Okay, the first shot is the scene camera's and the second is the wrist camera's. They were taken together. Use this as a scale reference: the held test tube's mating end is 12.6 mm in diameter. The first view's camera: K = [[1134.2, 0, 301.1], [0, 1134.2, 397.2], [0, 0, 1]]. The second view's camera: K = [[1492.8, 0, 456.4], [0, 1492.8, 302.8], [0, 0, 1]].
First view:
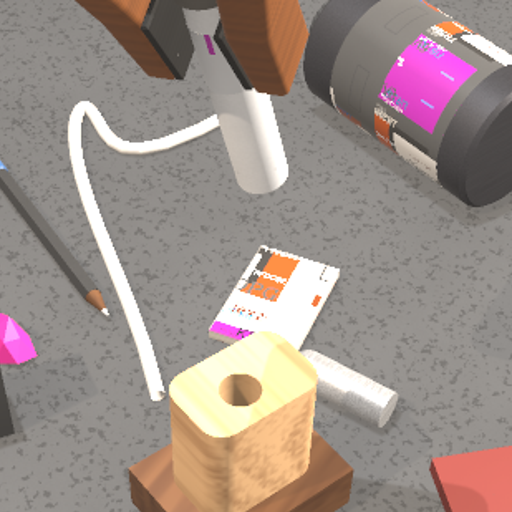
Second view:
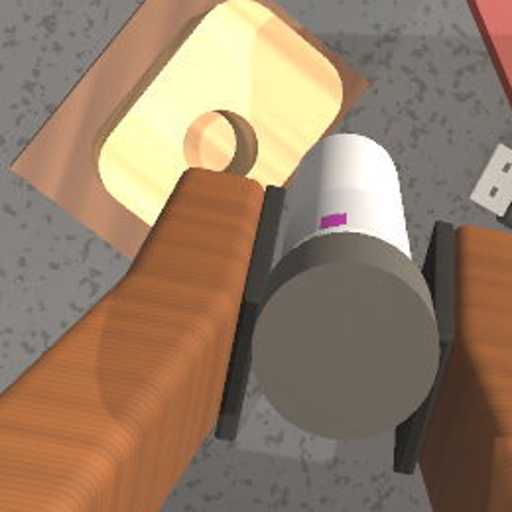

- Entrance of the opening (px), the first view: (240, 389)
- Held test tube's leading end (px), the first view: (263, 177)
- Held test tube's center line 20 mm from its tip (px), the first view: (245, 115)
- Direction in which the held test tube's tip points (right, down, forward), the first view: [0.18, 0.54, 0.82]
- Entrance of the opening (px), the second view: (220, 147)
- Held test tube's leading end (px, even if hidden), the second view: (346, 183)
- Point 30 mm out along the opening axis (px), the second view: (245, 153)
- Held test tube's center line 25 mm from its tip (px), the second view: (346, 232)
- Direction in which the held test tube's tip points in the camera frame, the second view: [-0.07, -0.29, 0.96]
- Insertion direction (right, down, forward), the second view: [-0.28, -0.13, 0.95]
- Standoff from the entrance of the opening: 83 mm
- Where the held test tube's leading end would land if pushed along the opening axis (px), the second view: (248, 158)
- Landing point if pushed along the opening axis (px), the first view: (254, 397)

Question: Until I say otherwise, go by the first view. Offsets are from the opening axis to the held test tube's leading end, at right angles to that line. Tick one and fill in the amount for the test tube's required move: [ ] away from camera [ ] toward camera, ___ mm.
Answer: Away from camera, 3 mm

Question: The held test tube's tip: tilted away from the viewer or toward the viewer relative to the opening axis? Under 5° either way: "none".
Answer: Away

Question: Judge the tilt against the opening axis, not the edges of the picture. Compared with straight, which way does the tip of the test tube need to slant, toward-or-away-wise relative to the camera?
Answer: Toward the camera

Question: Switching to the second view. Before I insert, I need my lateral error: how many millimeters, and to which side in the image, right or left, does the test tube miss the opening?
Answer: 5 mm, right

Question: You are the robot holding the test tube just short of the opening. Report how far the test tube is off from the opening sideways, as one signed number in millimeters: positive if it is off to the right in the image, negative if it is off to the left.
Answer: +5 mm

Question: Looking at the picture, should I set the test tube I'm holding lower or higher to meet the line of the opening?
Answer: higher
